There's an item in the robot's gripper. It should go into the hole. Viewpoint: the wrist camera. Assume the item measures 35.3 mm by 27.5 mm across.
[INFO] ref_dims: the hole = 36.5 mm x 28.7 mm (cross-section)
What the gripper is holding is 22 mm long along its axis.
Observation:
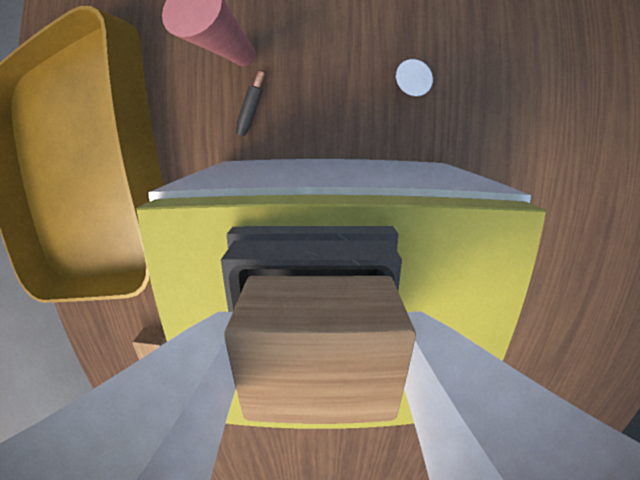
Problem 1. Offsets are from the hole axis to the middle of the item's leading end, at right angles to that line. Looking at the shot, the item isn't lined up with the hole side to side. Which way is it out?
Right
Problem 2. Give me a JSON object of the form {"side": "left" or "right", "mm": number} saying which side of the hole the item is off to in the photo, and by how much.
{"side": "right", "mm": 2.2}
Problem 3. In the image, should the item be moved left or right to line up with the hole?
Left
